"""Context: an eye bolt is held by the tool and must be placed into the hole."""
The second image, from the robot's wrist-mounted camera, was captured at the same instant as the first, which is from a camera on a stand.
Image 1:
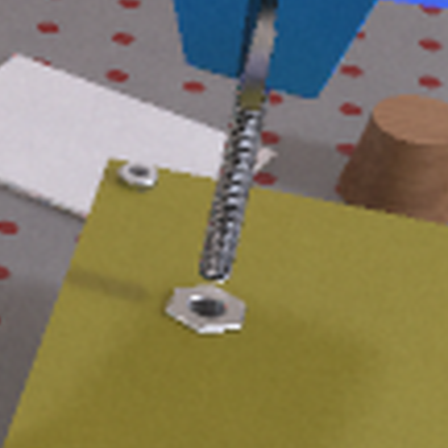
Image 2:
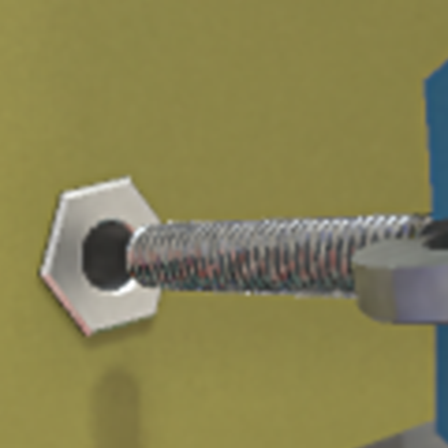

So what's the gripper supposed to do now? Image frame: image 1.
It's lined up and straight, so slide it straight in.
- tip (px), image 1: [214, 273]
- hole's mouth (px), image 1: [207, 306]
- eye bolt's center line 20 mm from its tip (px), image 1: [238, 159]
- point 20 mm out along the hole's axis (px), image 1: [231, 194]
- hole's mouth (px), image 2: [112, 256]
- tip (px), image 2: [151, 256]
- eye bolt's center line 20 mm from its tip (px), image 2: [310, 257]
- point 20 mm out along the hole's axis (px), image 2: [258, 256]
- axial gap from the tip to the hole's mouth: 5.9 mm
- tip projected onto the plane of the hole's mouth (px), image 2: [112, 256]
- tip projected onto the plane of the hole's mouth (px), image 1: [207, 306]
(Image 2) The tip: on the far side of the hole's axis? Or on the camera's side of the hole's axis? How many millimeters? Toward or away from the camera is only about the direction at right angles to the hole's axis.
0.0 mm
